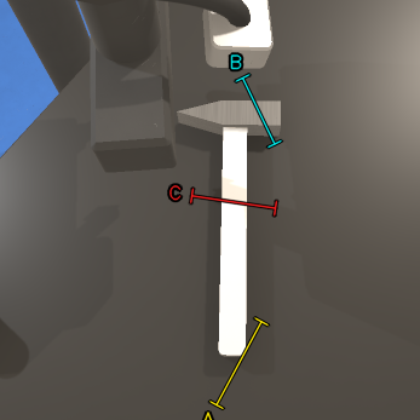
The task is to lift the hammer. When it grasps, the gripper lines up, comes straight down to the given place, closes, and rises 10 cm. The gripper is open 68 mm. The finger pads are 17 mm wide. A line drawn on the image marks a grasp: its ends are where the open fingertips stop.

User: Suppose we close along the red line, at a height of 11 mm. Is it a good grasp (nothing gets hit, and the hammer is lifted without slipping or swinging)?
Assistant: Yes
